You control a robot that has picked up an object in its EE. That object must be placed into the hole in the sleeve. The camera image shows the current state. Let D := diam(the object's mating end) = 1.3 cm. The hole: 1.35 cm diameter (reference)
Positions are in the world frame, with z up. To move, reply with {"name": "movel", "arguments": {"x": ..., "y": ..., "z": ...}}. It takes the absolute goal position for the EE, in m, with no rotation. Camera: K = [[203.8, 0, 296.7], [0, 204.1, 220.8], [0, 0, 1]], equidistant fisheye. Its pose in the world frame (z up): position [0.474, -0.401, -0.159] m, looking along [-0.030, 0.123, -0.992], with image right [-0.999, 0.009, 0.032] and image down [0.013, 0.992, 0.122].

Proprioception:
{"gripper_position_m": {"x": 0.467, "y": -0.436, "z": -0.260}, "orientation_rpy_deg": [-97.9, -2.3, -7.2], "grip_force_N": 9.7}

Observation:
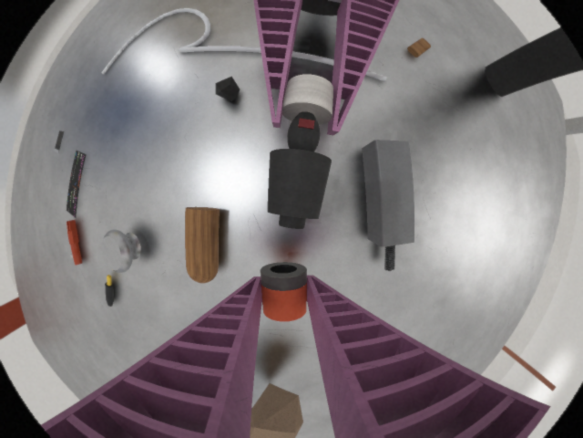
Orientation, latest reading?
[-97.9, -2.3, -7.2]
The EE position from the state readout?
{"x": 0.467, "y": -0.436, "z": -0.260}
